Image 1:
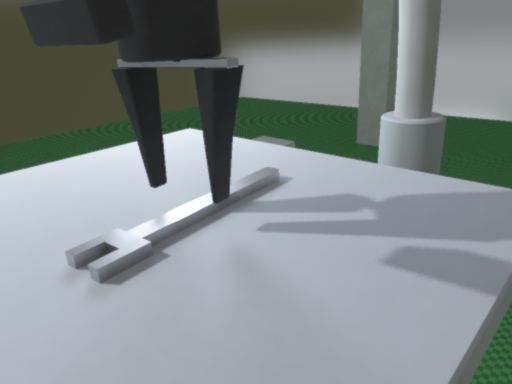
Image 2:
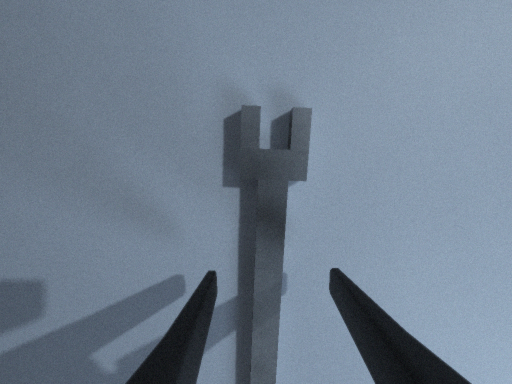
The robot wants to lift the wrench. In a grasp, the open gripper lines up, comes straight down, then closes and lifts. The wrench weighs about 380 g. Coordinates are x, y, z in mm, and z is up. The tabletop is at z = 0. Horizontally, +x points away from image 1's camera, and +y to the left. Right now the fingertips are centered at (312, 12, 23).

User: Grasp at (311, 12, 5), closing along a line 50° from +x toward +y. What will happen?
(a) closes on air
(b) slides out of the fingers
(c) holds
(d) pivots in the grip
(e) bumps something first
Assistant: c
